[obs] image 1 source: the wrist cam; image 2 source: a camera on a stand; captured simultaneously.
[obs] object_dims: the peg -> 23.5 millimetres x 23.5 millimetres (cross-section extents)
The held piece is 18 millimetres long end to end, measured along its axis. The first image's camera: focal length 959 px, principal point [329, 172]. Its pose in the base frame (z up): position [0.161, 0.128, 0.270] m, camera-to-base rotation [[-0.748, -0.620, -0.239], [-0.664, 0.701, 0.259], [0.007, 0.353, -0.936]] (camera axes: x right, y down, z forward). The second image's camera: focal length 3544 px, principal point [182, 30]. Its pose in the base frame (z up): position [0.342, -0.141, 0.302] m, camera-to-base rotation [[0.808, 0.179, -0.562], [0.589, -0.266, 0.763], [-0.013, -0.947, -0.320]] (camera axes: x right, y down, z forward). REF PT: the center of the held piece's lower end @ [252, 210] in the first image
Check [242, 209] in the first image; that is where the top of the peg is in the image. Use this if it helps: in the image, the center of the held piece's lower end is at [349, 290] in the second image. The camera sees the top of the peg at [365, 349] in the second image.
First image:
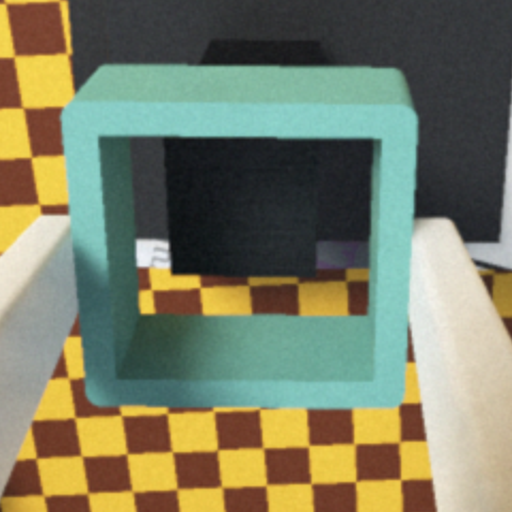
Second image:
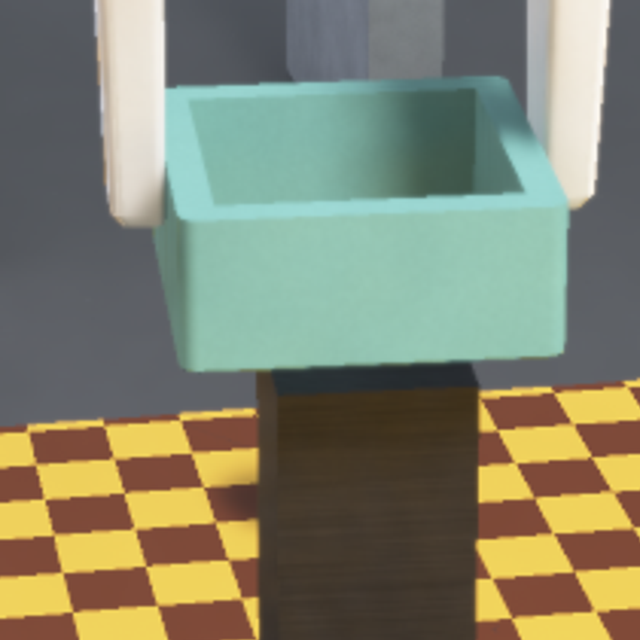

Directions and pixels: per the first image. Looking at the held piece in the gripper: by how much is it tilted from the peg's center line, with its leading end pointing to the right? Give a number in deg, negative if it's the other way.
0

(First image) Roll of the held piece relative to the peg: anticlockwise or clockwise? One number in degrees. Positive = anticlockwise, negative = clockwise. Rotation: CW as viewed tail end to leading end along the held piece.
0

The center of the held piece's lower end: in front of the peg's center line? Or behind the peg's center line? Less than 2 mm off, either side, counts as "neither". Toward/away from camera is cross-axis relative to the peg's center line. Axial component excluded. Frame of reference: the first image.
in front
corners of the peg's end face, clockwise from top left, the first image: [163, 137], [318, 138], [316, 277], [170, 276]
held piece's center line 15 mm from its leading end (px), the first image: [244, 254]
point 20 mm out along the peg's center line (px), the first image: [230, 266]
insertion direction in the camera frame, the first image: [-0.01, -0.35, 0.94]
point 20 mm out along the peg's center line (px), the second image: [365, 191]
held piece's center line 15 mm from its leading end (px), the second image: [350, 169]
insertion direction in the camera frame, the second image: [0.01, 0.95, 0.32]
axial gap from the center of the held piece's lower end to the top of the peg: 9 mm
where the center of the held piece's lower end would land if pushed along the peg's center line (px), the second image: [349, 364]
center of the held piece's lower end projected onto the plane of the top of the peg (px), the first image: [256, 186]
